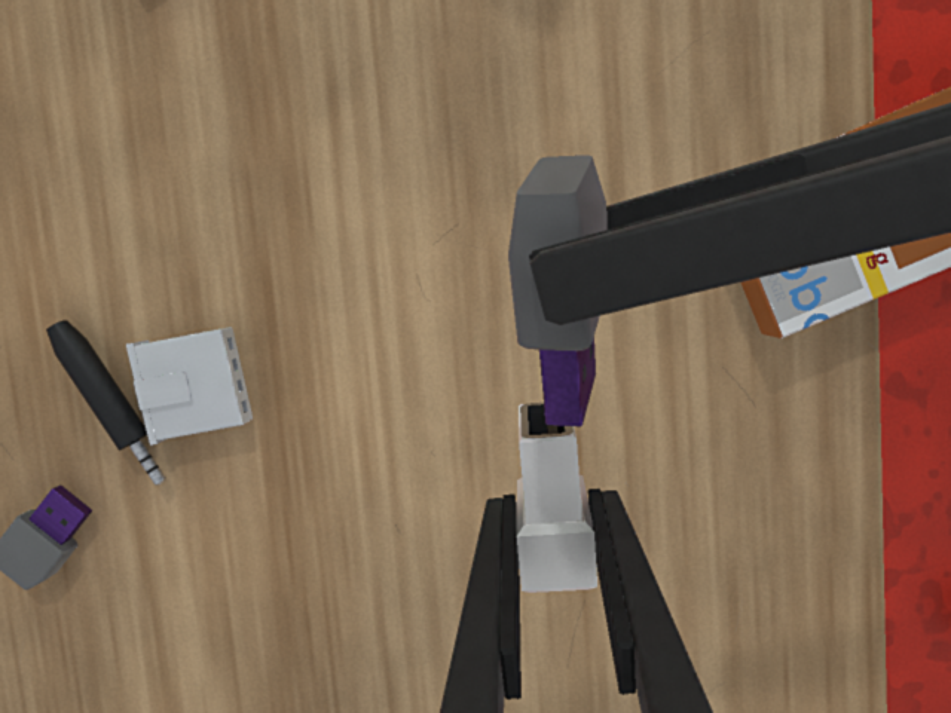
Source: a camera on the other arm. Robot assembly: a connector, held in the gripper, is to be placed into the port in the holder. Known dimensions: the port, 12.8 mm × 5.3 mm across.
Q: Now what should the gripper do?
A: Swing the connector's back end 15° away from the viewer, pivoting on its tip. Twist it 15° anticlockwise, as seen from its back end. Move the connector 4 mm to the left and 15 mm away from the viewer. Then push it straight in.
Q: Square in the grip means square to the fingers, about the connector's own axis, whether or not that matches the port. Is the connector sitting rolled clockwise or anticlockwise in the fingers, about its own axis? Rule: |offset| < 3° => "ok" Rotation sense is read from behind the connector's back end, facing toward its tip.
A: Clockwise
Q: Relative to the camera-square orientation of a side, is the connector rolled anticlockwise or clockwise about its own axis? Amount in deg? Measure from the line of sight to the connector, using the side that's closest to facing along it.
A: Clockwise, 12°
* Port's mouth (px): (545, 418)
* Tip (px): (572, 398)
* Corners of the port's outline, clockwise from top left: (527, 405), (560, 403), (565, 433), (528, 436)
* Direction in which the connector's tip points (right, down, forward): [0.12, 0.85, 0.50]
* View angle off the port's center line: 69°
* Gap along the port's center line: 8 mm
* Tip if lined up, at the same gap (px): (541, 367)
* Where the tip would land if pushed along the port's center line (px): (576, 457)
